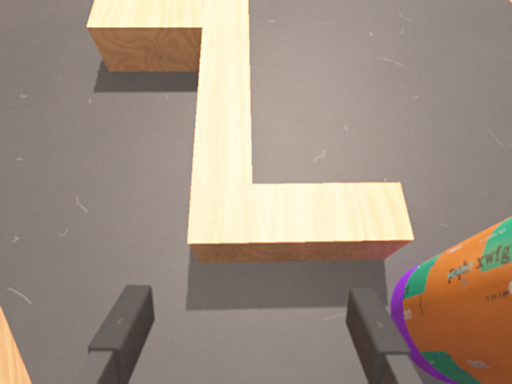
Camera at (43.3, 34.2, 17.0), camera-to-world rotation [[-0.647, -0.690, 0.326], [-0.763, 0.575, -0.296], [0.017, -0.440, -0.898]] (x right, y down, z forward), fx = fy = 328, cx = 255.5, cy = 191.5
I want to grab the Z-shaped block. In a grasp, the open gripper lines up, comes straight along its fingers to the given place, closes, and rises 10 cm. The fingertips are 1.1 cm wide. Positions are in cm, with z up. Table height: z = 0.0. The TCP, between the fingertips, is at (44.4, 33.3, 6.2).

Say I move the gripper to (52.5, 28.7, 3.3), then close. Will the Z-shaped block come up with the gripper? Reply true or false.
true

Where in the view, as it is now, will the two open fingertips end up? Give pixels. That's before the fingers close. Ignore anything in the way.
(160, 124) and (278, 126)
